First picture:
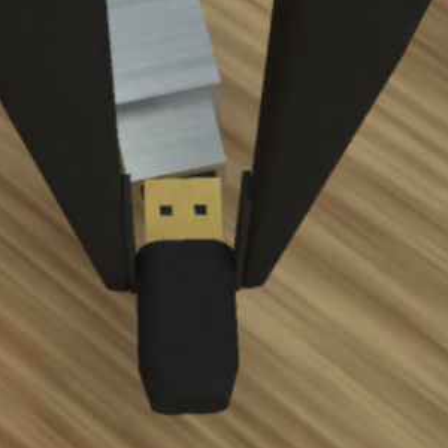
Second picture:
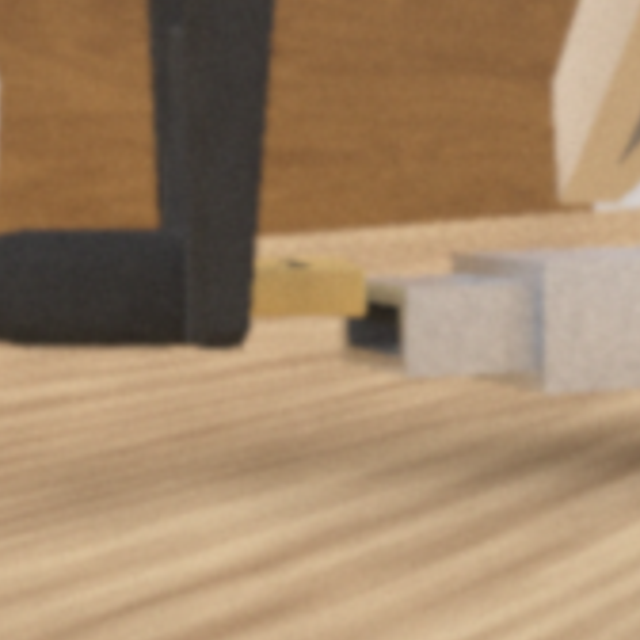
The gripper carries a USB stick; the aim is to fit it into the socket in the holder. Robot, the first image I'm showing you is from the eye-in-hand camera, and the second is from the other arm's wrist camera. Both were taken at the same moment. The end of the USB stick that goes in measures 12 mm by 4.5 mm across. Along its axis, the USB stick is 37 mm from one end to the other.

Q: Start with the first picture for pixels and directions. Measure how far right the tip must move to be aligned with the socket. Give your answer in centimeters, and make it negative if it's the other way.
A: -0.06
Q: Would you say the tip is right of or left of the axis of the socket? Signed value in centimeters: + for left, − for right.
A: -0.06
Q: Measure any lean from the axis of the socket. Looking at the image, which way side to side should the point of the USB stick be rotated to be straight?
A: Left
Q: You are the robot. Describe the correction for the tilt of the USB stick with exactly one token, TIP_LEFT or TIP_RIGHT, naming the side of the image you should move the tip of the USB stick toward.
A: TIP_LEFT
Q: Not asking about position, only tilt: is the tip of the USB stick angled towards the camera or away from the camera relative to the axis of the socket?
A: Away
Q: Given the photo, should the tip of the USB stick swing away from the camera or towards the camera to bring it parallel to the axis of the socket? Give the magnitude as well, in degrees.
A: Towards, 2°
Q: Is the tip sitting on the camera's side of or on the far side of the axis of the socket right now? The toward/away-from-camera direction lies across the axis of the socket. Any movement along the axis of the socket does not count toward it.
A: Camera's side
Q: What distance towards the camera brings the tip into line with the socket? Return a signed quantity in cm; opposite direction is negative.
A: -0.40
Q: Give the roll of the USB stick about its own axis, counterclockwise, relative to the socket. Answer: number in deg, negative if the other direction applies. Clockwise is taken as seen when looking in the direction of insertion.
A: -2
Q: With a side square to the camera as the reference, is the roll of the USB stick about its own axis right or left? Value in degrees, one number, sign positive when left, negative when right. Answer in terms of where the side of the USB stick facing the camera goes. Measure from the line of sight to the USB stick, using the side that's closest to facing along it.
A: -1
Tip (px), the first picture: [182, 184]
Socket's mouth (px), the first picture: [178, 184]
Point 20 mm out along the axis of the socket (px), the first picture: [205, 296]
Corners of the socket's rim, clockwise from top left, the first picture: [139, 185], [216, 169], [216, 184], [141, 199]
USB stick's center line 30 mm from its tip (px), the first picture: [188, 363]
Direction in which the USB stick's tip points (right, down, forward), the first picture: [-0.02, -0.94, 0.33]
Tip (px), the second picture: [351, 285]
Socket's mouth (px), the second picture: [373, 326]
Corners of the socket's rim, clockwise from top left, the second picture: [347, 296], [400, 305], [400, 358], [348, 346]
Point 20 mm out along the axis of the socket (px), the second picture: [173, 336]
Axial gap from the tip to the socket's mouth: 0.23 cm
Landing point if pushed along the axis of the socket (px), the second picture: [373, 284]
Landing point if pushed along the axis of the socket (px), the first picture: [179, 172]
